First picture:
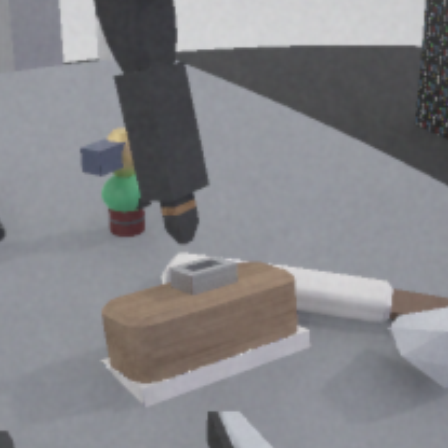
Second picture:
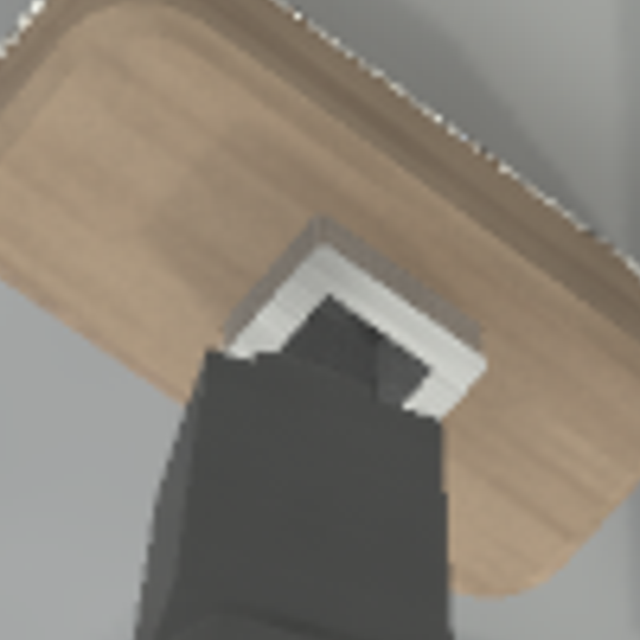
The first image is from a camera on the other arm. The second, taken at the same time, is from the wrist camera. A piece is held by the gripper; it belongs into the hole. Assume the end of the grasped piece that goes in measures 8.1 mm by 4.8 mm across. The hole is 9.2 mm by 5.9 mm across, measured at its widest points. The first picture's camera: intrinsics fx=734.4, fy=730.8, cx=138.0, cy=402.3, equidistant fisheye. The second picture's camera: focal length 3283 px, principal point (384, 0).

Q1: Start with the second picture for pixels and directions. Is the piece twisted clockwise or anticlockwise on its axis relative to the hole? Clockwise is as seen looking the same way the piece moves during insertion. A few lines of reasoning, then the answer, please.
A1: Across its tip, its midline runs from (278, 368) to (329, 384)
Matched to the hole, that would run from (282, 360) to (325, 392)
So it's rolled about 20° anticlockwise
Answer: anticlockwise
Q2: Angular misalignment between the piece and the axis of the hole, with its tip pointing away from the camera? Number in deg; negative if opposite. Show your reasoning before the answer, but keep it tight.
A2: If it were straight, the piece would be seen about 26° from end-on
It's seen about 22° from end-on
Its back end leans 26 - 22 = 4° nearer to the camera, so its tip points further from the camera
Answer: +4
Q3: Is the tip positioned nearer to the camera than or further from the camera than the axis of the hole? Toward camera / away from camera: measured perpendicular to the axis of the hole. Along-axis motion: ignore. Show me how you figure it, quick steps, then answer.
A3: The second picture: tip at (304, 376), hole at (354, 363)
The first picture: tip at (186, 242), hole at (202, 265)
Let g be the gap along the axis, d the offset away from the second picture's camera, and s the offset to the right in the second picture
s ≈ -3.3 mm
In the second picture it looks 0.7 mm out along the axis: 0.43 g + 0.9 d + 0.02 s = 0.7
In the first picture it looks 6.3 mm out along the axis: 0.96 g - 0.09 d + 0.26 s = 6.3
Solving: g = 7.2 mm, d = -2.6 mm
Answer: nearer
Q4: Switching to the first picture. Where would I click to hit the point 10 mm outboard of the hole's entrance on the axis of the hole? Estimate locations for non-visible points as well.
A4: (198, 228)
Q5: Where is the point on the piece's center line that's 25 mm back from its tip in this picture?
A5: (166, 148)
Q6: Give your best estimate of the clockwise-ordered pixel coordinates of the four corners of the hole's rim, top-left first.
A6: (181, 267), (210, 259), (223, 263), (193, 271)
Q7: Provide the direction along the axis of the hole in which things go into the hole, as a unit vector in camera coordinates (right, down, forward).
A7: [0.13, 0.89, 0.44]
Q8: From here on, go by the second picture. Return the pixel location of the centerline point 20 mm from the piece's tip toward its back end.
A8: (296, 504)
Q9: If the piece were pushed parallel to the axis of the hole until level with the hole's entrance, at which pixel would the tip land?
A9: (303, 328)
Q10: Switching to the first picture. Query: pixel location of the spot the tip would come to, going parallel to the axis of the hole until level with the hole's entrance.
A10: (189, 269)
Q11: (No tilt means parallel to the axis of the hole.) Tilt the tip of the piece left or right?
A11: Left
